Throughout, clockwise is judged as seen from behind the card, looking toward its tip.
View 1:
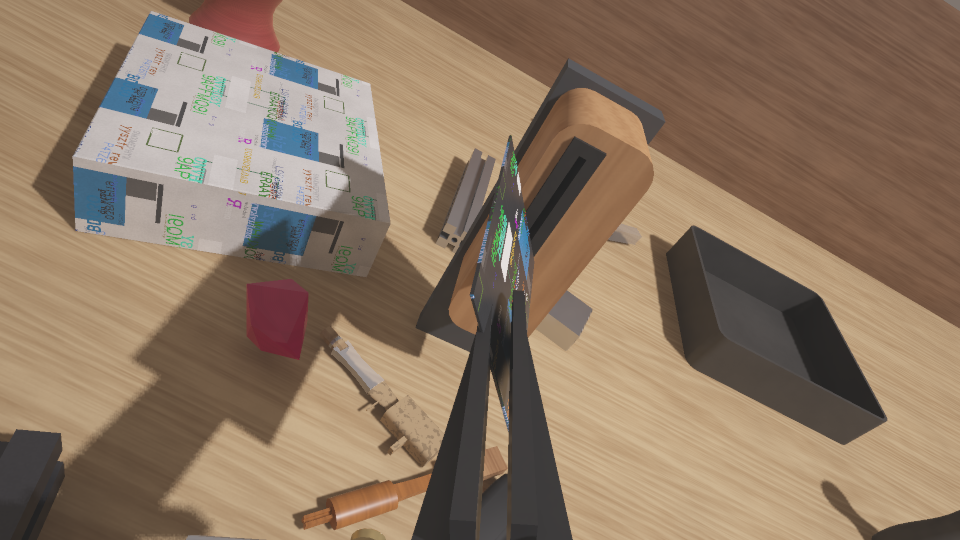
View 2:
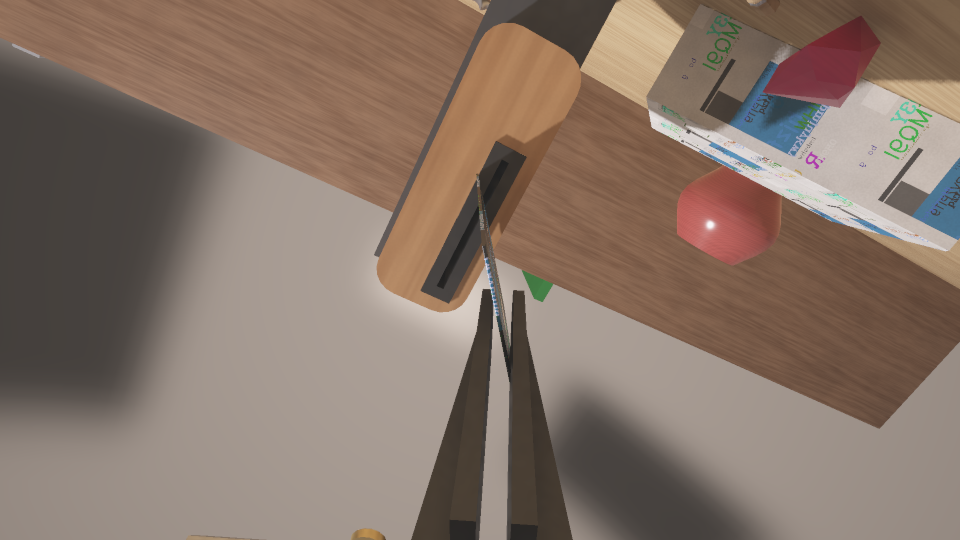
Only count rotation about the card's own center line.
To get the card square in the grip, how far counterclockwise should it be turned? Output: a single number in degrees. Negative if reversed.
-12
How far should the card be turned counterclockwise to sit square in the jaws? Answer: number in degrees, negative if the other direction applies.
-12
